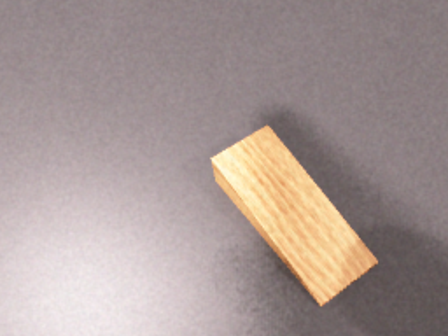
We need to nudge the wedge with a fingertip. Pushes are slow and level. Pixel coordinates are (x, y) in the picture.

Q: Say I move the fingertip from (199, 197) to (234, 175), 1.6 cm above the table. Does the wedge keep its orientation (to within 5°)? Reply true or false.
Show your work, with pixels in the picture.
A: In the picture, it goes mostly right.
The center of mass is at (278, 197). Projected to the push's height, it's at (278, 191).
The push's line passes above the center of mass.
Pushing right, above the center of mass, turns it clockwise.
Answer: false
